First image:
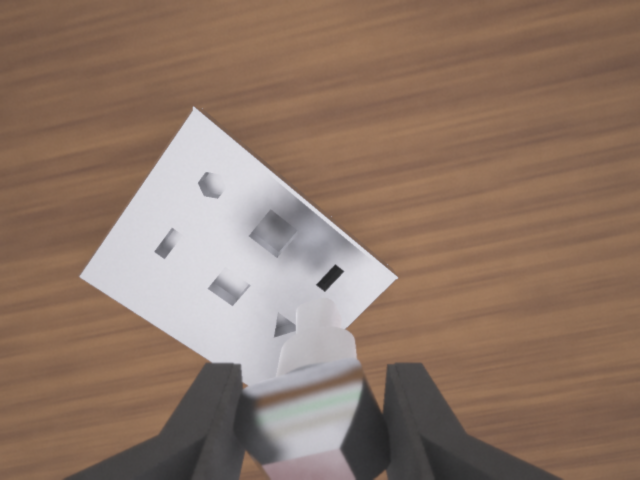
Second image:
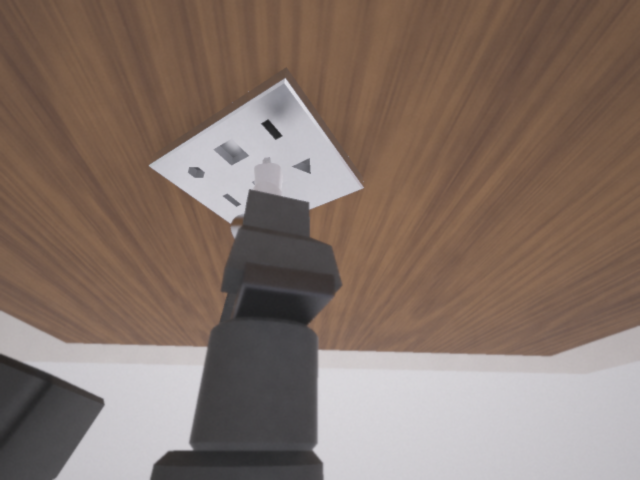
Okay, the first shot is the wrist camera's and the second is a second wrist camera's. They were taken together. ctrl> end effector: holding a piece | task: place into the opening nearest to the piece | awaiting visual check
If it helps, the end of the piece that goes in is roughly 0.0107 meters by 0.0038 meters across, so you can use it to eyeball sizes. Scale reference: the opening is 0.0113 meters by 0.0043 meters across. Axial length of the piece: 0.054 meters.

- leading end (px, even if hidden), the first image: [319, 304]
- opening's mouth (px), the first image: [330, 278]
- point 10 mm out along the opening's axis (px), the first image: [331, 289]
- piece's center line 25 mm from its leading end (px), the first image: [316, 359]
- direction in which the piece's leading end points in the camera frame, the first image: [0.03, -0.39, 0.92]
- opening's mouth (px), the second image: [272, 129]
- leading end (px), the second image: [268, 162]
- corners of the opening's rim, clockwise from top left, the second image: [261, 123], [268, 119], [282, 135], [275, 139]
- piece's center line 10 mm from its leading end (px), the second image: [268, 178]
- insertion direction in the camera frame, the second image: [0.00, -0.83, 0.55]
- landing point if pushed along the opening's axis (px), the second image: [272, 137]
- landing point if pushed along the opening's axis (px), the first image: [318, 280]

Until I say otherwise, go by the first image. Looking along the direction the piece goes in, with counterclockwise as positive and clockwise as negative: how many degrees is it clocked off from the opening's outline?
-29°

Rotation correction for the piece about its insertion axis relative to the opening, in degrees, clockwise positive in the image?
-29

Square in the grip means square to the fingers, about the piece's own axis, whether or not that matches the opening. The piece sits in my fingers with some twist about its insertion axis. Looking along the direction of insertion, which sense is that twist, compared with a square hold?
Counterclockwise

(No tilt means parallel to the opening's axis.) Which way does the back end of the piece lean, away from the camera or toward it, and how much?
Away from the camera, 5 degrees.

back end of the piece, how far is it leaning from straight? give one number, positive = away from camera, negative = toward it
+5°

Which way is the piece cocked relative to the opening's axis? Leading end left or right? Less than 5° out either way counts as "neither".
neither

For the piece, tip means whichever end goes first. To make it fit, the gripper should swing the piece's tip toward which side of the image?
Left

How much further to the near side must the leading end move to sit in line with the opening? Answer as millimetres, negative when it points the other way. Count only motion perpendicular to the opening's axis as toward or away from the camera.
0.6
